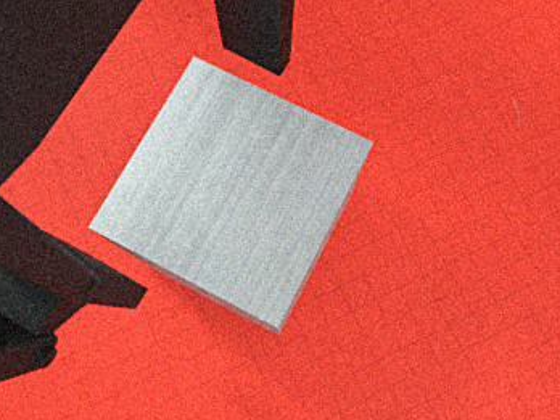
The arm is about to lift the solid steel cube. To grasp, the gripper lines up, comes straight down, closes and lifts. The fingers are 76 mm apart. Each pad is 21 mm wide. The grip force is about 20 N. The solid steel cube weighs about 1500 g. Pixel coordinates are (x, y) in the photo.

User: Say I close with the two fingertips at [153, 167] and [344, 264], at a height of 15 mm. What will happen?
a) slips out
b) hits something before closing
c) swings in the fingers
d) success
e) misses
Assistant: d
